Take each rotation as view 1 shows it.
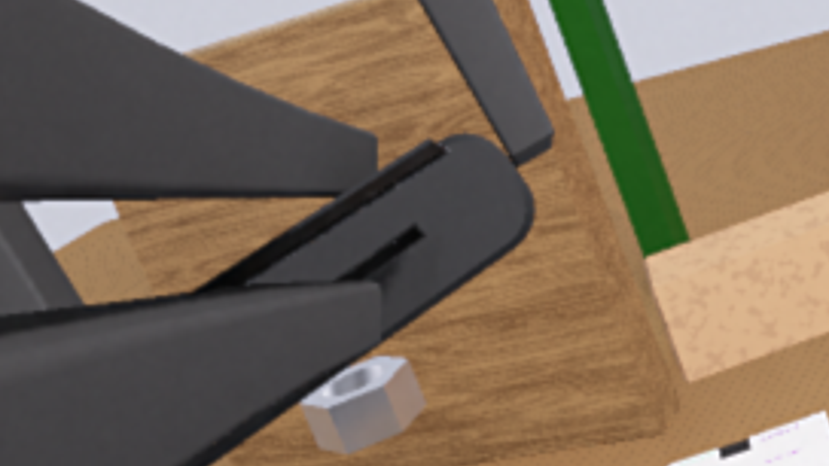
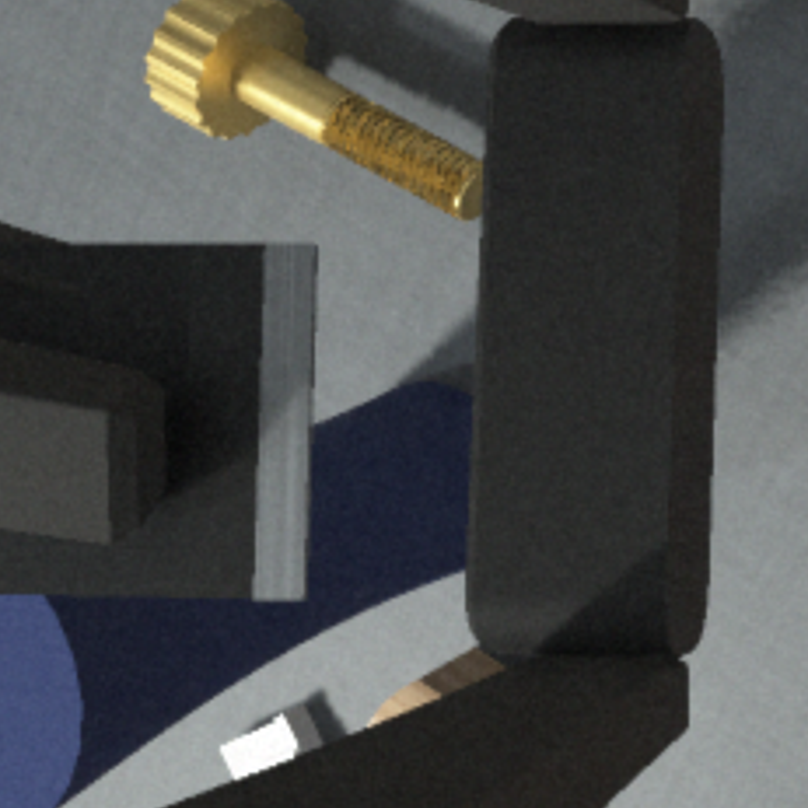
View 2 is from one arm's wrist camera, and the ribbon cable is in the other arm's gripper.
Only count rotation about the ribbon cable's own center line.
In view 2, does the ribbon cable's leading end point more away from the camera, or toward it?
toward

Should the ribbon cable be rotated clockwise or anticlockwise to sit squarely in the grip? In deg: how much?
32.0 degrees clockwise
